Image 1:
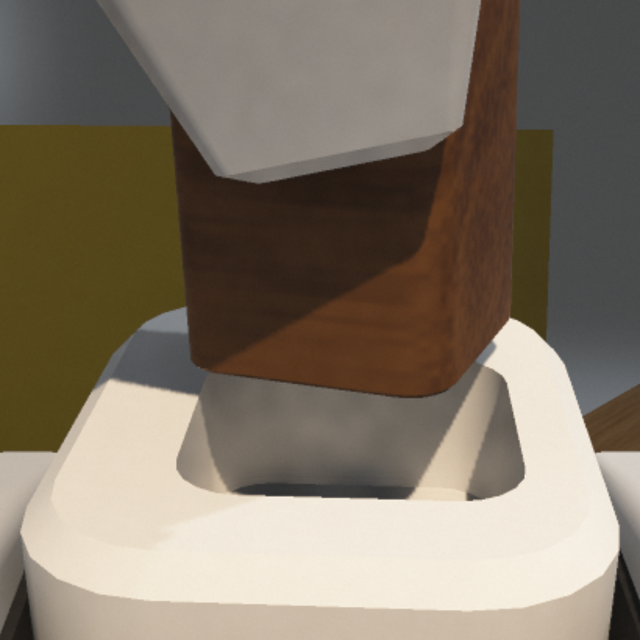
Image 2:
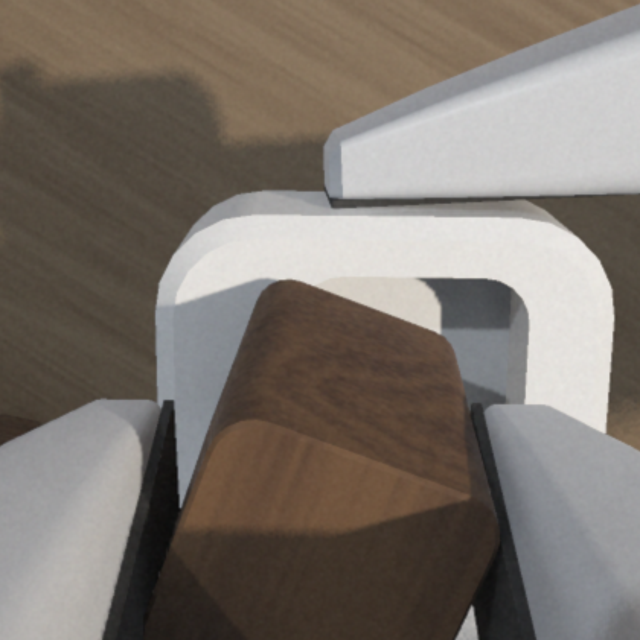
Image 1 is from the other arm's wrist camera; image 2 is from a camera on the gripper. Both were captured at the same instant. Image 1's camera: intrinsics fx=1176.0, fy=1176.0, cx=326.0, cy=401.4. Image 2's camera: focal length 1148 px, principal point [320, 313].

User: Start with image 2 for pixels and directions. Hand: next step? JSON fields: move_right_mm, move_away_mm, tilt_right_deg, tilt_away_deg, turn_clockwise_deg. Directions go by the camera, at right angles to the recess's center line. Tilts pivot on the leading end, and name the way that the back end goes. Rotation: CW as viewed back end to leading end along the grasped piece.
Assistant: {"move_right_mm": 6.6, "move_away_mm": 0.9, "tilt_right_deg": 2, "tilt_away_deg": -2, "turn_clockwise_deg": -20}
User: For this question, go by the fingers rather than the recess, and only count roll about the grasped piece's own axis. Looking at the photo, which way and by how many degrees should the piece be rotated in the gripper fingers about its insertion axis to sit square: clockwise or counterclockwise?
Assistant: counterclockwise, 20°
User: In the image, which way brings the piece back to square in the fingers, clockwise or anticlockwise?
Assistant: anticlockwise
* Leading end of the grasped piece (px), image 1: [356, 338]
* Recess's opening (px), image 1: [353, 418]
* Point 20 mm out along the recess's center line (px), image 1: [357, 72]
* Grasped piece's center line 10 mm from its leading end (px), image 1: [352, 182]
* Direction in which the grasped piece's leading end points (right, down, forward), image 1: [0.03, 0.92, 0.39]
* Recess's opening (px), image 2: [410, 389]
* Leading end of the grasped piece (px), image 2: [330, 398]
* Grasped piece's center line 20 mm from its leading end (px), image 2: [322, 505]
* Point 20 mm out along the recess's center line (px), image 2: [432, 481]
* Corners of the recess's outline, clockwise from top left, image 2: [296, 275], [532, 278], [519, 497], [295, 494]
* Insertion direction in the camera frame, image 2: [0.01, -0.24, 0.97]
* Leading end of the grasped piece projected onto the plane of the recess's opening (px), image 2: [330, 389]
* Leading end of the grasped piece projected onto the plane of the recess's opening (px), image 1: [355, 373]
